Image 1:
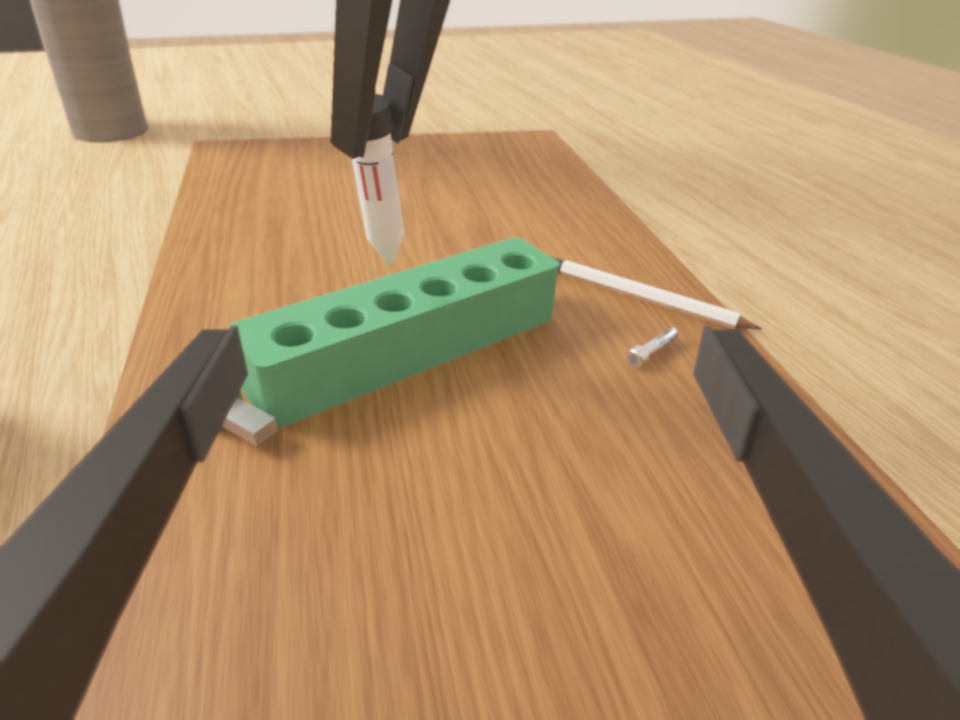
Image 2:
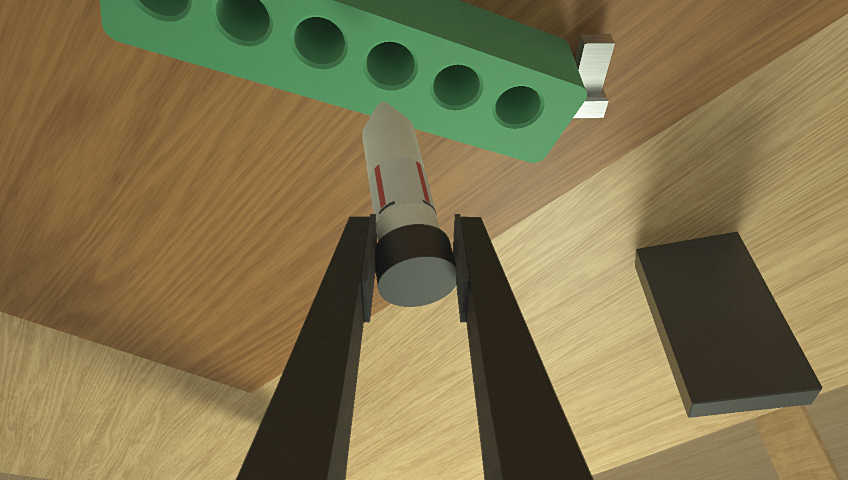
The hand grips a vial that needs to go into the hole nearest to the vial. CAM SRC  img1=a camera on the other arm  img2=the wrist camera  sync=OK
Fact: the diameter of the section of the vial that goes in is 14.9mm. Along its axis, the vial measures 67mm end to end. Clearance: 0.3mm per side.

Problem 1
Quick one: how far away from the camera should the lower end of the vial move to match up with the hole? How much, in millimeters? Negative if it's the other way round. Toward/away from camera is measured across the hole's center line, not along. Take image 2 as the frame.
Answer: -3.4

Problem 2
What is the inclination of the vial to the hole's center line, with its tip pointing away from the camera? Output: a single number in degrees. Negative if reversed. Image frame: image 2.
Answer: 1

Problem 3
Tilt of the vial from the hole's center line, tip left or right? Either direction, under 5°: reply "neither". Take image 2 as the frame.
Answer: left

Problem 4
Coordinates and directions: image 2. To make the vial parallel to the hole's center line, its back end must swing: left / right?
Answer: left

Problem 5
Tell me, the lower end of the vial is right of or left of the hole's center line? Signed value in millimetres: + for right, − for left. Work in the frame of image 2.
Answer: -1.6

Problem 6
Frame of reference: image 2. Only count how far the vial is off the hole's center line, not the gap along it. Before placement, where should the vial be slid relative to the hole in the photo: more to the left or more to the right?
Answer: It should be slid more to the right.

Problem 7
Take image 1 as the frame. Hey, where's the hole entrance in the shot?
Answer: (394, 300)

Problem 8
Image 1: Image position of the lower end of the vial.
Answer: (389, 261)

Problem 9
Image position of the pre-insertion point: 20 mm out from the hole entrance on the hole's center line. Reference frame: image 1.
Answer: (392, 259)

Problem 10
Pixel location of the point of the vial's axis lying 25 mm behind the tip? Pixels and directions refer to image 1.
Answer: (381, 208)

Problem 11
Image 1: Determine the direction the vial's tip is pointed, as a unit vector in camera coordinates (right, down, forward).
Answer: [0.04, 0.71, 0.70]

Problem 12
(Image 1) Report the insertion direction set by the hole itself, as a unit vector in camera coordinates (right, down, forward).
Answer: [-0.05, 0.80, 0.60]

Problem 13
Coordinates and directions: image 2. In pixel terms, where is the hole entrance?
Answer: (390, 66)

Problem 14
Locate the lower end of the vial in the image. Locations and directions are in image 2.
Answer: (383, 107)

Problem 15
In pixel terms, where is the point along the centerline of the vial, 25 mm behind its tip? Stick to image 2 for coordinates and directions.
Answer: (393, 160)

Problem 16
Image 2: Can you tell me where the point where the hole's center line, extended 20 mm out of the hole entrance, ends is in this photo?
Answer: (388, 103)

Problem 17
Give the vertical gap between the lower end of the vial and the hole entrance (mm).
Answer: 17.2

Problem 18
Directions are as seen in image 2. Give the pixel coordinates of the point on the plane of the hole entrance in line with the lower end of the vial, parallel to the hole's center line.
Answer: (384, 75)

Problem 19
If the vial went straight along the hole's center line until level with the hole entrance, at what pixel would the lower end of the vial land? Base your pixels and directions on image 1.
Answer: (391, 296)

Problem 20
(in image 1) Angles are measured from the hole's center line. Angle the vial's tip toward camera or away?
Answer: toward

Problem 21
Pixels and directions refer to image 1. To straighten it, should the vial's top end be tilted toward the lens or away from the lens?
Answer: Away from the lens, 7 degrees.
